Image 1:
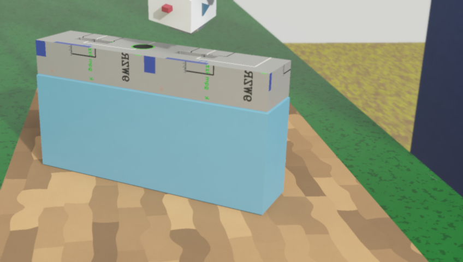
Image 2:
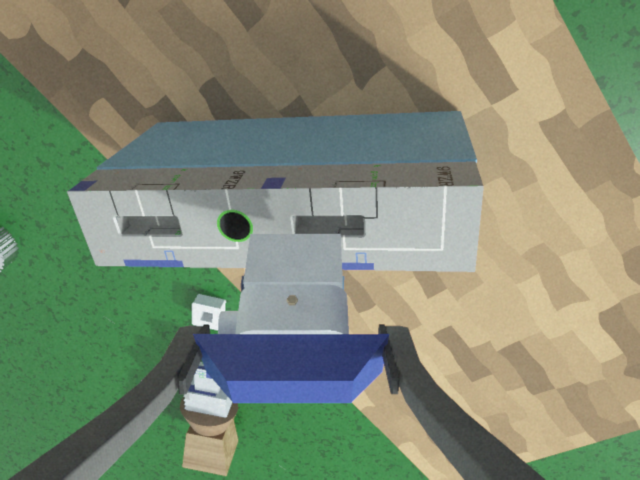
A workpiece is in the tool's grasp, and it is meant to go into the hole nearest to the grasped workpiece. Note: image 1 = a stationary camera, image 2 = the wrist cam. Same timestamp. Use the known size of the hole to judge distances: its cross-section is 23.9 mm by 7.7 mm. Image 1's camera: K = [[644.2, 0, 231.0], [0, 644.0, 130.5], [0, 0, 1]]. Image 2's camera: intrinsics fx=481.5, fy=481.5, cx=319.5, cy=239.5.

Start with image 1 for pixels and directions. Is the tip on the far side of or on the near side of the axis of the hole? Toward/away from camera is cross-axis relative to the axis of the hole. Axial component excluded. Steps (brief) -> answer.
Image 1: tip at [182, 30], hole at [195, 54]
Image 2: tip at [297, 243], hole at [327, 226]
Let g be the gap along the axis, d the offset away from image 1's camera, and s the offset to the right in image 1
s ≈ -7.0 mm
In image 1 it looks 12.4 mm out along the axis: 0.97 g + 0.23 d = 12.4
In image 2 it looks 7.9 mm out along the axis: 0.51 g - 0.61 d - 0.6 s = 7.9
Solving: g = 11.9 mm, d = 3.9 mm
=> far side

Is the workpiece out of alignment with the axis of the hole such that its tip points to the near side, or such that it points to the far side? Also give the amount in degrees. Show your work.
If it were straight, the workpiece would be seen about 79° from end-on
It's seen about 62° from end-on
Its tail end leans 79 - 62 = 17° to the near side, so its tip points to the far side
=> 17 degrees to the far side

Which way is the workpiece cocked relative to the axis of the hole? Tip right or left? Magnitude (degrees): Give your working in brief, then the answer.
Tip at [182, 30]
10 mm back along its center line: [182, 13]
If it were straight, that would be at [183, 11]
The difference has a component of 0.2 px left
At about 1.92 px/mm, that's 0.2 / 1.92 = 0.1 mm
Its tail end leans asin(0.1 / 10) = 1° that way, so its tip points right
=> 1 degree right

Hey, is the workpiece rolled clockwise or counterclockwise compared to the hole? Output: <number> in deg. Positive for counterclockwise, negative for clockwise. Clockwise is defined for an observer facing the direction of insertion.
-6
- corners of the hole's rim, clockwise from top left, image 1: [172, 52], [179, 49], [219, 55], [212, 58]
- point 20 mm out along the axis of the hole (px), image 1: [196, 16]
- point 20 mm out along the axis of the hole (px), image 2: [319, 259]
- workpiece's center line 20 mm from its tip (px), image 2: [295, 294]
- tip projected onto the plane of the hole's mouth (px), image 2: [304, 225]
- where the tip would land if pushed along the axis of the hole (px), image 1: [182, 52]
